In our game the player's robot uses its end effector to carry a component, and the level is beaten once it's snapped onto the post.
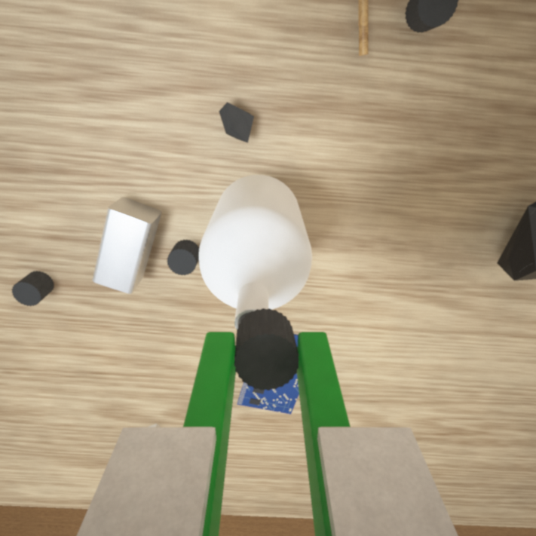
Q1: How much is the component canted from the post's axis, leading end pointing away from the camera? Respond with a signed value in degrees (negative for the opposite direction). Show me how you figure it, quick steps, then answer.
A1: Leading end at (264, 334)
10 mm back along its center line: (266, 349)
If it were straight, that would be at (264, 353)
The difference has a component of 3.6 px toward the camera
At about 2.49 px/mm, that's 3.6 / 2.49 = 1.4 mm
Its back end leans asin(1.4 / 10) = 8° that way, so its leading end points away from the camera
So: 8
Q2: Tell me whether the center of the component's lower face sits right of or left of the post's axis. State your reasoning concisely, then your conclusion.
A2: Leading end at (264, 334), post at (251, 324)
Gap along the axis ≈ 5.7 mm
Pushed straight on, it lands at (264, 324)
Its miss has a component of 13.2 px right
Scale that way ≈ 2.79 px/mm
Offset = 13.2 / 2.79 = 4.7 mm
So: right
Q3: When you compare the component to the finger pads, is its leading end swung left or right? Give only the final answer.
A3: left
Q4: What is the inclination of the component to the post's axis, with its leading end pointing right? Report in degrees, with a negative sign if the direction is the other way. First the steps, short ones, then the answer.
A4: Leading end at (264, 334)
10 mm back along its center line: (266, 349)
If it were straight, that would be at (264, 353)
The difference has a component of 1.0 px right
At about 3.15 px/mm, that's 1.0 / 3.15 = 0.3 mm
Its back end leans asin(0.3 / 10) = 2° that way, so its leading end points left
So: -2
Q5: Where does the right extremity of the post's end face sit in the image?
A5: (269, 324)
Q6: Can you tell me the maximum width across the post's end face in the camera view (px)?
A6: 35 px
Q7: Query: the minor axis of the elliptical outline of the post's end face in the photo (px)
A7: 28 px
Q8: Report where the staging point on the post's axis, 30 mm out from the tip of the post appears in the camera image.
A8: (248, 386)
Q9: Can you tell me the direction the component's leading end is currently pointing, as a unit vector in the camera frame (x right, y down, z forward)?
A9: [-0.04, -0.31, 0.95]
